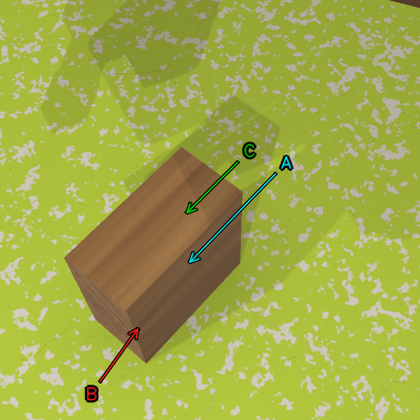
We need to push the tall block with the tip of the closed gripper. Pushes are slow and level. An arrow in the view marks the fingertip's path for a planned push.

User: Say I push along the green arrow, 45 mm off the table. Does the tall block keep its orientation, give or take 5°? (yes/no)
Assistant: yes
